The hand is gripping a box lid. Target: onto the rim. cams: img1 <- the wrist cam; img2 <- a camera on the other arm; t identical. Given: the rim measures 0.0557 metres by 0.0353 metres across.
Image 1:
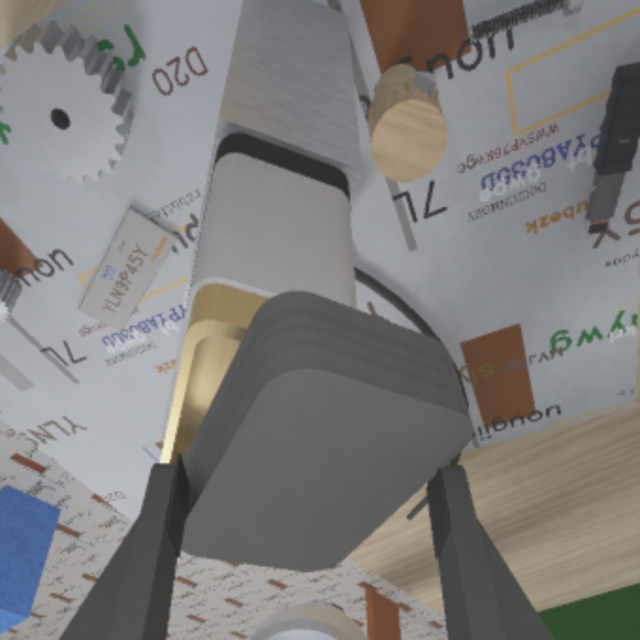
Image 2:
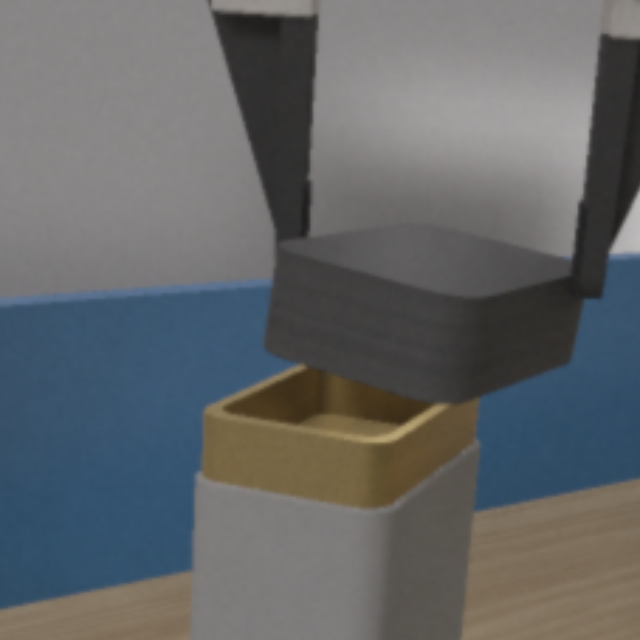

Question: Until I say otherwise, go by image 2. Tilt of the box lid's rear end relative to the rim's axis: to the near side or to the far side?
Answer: near side
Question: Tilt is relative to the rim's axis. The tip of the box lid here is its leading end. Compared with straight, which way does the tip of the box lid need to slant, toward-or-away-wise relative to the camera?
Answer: Toward the camera
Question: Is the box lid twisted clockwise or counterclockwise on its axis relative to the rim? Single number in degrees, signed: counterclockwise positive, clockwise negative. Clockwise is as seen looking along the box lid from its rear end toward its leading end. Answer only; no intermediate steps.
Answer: -8
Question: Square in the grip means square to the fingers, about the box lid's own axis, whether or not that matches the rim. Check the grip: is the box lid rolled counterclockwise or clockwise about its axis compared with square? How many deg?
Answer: 26° clockwise
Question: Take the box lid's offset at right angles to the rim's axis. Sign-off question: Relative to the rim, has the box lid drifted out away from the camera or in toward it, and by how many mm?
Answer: Out away from the camera, 9.0 mm
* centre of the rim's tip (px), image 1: (246, 429)
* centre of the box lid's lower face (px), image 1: (301, 424)
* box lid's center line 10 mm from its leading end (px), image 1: (305, 461)
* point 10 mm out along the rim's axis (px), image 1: (244, 463)
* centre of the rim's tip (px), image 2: (349, 395)
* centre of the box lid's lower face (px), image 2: (423, 354)
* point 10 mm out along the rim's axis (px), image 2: (353, 341)
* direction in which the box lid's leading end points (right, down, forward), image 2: [-0.16, 0.92, 0.36]
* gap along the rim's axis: 6.7 mm
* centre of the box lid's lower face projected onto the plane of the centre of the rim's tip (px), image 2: (420, 389)
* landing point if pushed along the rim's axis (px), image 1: (301, 401)
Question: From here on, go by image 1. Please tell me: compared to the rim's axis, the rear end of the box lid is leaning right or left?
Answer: right
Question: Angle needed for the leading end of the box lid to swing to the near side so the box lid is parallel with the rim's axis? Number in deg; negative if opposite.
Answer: -1
